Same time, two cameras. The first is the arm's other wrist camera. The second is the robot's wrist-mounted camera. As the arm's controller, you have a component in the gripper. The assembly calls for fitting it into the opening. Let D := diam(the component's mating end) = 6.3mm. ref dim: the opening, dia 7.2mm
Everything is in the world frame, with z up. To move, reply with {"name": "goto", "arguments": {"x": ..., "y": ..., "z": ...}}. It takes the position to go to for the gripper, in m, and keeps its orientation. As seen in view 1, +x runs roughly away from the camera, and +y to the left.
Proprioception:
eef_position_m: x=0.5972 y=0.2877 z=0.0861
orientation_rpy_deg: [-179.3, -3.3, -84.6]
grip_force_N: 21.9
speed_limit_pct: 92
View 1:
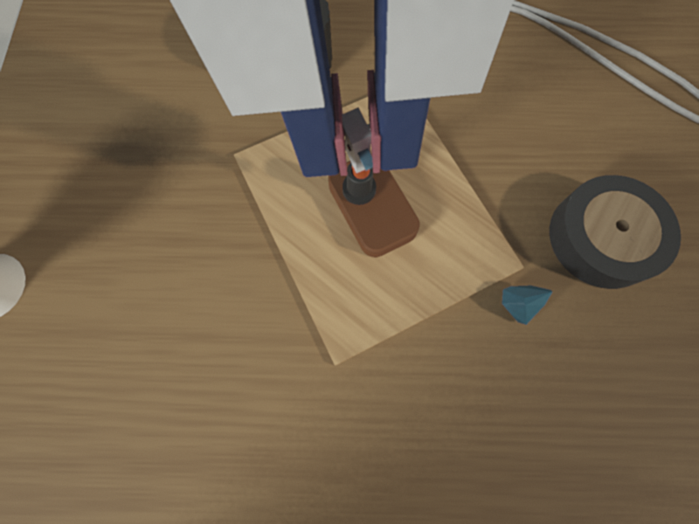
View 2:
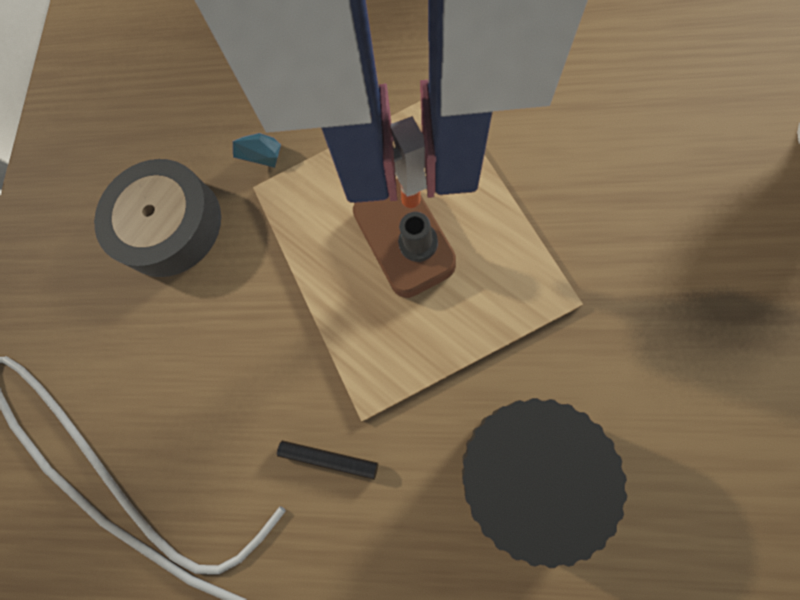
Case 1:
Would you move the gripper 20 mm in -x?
{"name": "goto", "arguments": {"x": 0.5772, "y": 0.2877, "z": 0.0861}}
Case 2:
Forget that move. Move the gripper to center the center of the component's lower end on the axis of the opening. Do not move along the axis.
{"name": "goto", "arguments": {"x": 0.6025, "y": 0.2882, "z": 0.0861}}
